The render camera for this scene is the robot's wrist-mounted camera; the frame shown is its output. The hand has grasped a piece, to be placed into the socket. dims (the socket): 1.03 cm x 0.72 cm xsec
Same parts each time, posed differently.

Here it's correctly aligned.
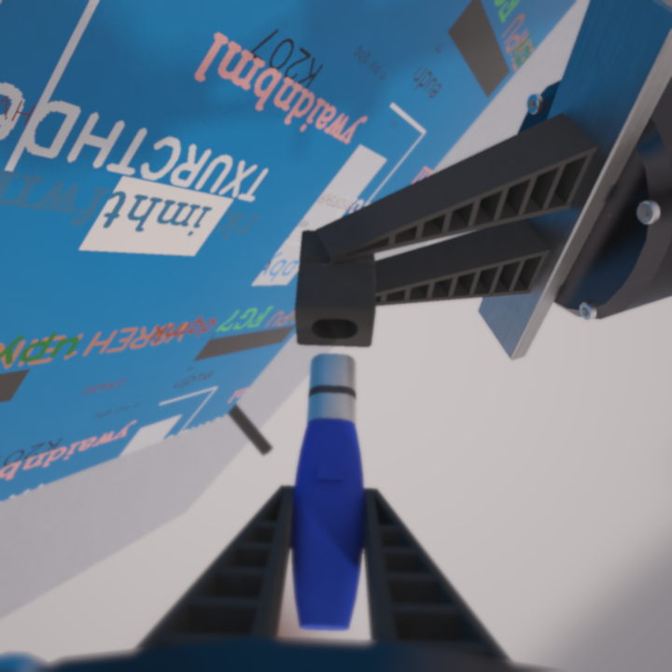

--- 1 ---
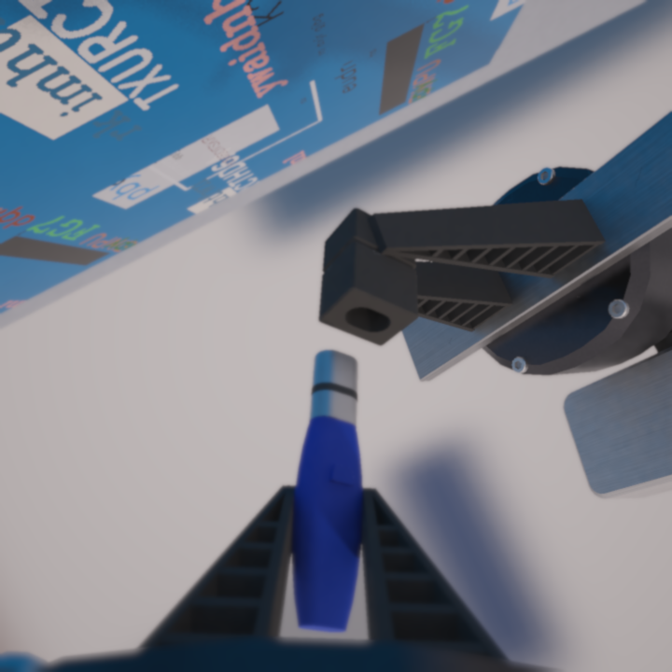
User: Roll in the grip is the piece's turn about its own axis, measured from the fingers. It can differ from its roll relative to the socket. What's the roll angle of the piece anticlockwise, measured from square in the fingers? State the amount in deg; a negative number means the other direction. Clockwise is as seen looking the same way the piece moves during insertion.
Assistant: -29
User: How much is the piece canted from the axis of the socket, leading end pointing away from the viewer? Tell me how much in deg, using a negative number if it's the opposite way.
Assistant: 0
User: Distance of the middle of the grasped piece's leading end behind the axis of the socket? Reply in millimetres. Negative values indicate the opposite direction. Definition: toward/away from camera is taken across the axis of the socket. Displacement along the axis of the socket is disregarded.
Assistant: +2.8
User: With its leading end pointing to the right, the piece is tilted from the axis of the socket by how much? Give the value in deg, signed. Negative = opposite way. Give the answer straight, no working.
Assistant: 0
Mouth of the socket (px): [367, 320]
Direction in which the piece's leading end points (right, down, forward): [0.04, -0.82, 0.57]
